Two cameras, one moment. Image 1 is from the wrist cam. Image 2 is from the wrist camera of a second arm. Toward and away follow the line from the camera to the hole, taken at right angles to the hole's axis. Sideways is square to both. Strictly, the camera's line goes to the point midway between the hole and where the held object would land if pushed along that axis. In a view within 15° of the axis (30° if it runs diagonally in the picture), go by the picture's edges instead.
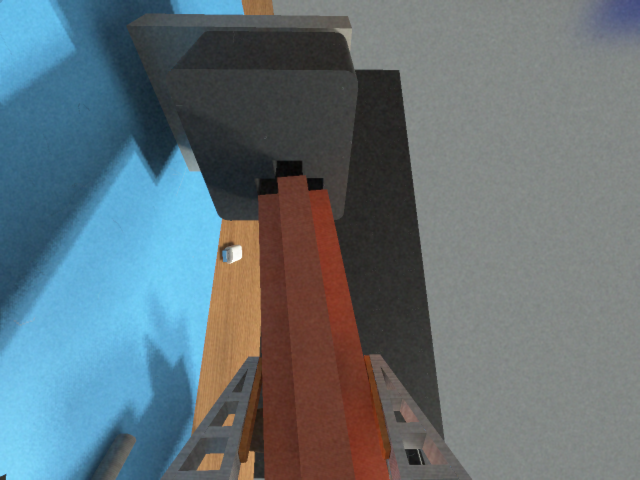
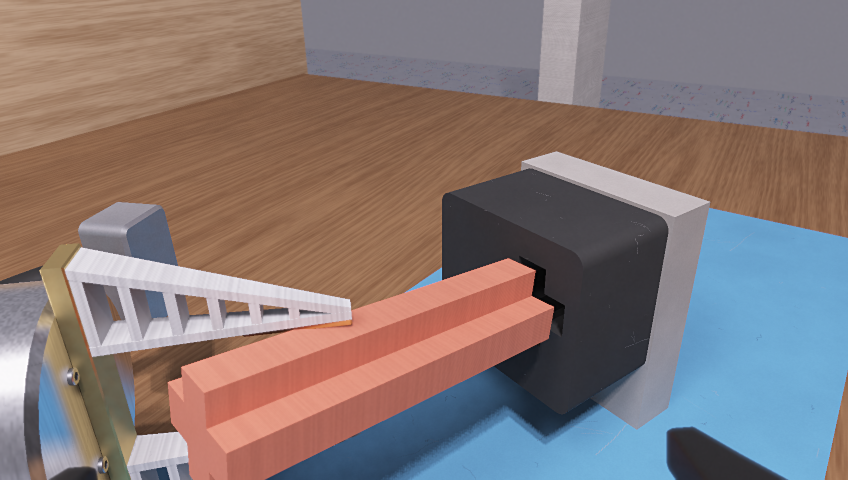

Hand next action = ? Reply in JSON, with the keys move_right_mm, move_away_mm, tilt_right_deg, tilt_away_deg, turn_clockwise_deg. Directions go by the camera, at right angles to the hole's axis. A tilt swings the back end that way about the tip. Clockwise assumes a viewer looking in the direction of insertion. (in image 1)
{"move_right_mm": -2.7, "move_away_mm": -0.5, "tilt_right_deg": -8, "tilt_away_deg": -5, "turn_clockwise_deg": 0}
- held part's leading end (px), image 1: (293,201)
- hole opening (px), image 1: (289,189)
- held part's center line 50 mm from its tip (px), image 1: (303,283)
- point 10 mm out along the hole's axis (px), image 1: (289,201)
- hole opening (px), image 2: (529,301)
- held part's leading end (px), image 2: (515,304)
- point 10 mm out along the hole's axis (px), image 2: (512,309)
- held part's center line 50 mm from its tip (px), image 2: (427,341)
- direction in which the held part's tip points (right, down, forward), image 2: [0.73, -0.19, 0.65]
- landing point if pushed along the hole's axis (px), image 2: (531,297)
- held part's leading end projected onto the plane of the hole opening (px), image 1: (294,190)
